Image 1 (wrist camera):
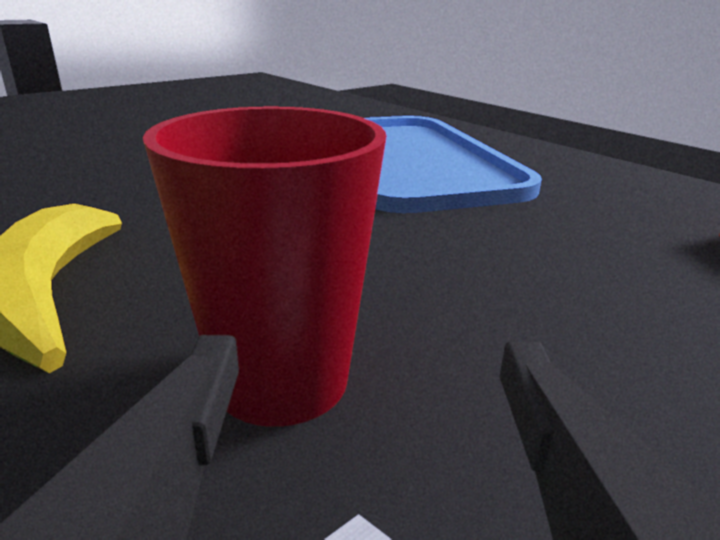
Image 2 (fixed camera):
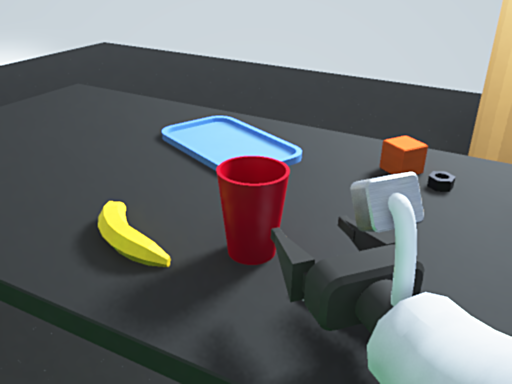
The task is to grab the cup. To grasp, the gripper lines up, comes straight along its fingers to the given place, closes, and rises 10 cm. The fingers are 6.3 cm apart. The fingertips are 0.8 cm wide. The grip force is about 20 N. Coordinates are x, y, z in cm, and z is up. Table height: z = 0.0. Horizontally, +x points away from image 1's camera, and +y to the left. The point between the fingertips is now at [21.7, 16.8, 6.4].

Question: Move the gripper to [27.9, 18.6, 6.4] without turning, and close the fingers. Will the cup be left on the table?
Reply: Yes
